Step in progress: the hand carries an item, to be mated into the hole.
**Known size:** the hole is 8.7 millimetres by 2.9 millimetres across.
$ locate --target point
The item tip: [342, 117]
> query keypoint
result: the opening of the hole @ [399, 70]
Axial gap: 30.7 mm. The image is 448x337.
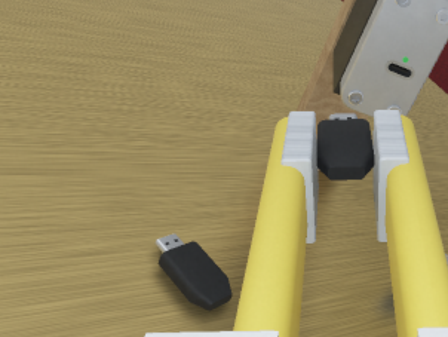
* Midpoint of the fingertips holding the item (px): [345, 150]
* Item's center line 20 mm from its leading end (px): [345, 150]
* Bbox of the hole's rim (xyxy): [388, 63, 411, 77]
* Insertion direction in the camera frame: [-0.03, -0.48, 0.88]
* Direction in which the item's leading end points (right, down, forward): [-0.04, -0.46, 0.89]
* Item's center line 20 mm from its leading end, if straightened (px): [344, 152]
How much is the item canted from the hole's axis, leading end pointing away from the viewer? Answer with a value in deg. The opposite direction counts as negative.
+1
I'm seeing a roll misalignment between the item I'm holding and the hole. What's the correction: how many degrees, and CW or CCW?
24° CW
